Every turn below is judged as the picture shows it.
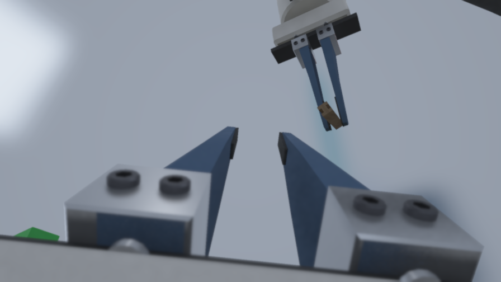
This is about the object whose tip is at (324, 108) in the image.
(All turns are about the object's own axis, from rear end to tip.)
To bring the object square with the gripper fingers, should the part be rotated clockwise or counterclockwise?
Clockwise
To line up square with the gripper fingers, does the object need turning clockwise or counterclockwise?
Clockwise
